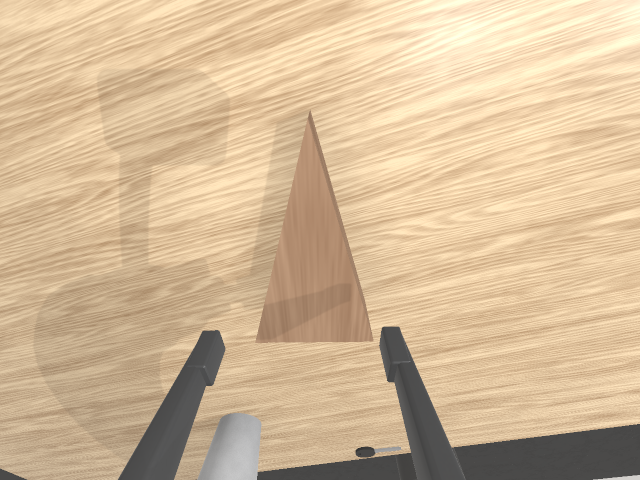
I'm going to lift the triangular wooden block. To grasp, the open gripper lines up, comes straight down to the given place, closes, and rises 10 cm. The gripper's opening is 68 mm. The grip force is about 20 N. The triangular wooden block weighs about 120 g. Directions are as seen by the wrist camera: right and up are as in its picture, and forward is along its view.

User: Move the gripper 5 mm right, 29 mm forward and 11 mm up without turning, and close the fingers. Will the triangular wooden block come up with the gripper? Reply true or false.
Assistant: false
